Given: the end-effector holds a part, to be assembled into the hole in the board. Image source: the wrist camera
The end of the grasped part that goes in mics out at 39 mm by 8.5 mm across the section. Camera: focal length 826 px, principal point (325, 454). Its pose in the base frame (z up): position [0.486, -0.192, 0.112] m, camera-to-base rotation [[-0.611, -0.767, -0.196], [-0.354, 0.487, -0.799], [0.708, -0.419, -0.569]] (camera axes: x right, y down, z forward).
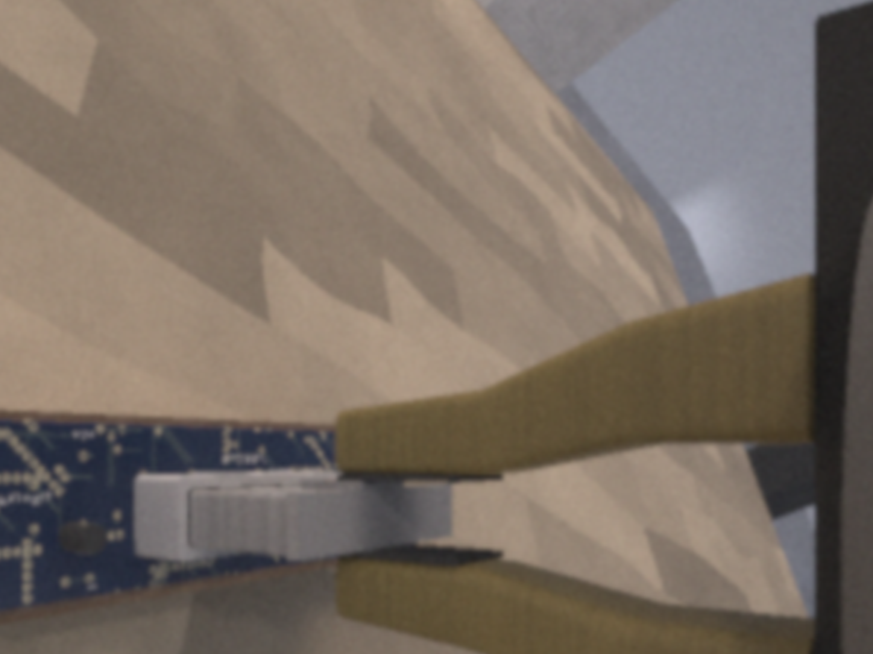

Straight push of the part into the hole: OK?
Yes. It's lined up and straight, so guide it straight in.
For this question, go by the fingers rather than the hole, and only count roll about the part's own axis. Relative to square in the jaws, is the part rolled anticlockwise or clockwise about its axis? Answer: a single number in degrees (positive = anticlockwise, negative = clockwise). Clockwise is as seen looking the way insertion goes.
0
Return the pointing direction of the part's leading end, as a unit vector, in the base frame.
[0.35, -0.22, -0.91]
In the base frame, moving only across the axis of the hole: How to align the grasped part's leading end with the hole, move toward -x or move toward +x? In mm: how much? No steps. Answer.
0.0 mm
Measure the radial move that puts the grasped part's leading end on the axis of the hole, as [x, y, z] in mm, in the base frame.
[0.0, 0.0, 0.0]
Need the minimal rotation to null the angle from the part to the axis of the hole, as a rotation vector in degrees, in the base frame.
[0, 0, 0]
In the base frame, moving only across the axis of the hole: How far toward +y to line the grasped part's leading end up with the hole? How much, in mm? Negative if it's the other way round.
0.0
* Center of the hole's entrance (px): (275, 511)
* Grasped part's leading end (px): (275, 511)
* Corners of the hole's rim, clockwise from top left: (186, 488), (345, 481), (346, 529), (187, 548)
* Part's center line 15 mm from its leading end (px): (346, 515)
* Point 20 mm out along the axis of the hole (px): (371, 516)
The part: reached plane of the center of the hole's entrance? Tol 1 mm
Yes
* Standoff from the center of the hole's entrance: 0.2 mm
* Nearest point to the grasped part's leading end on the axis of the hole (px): (275, 511)
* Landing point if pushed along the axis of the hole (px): (275, 511)
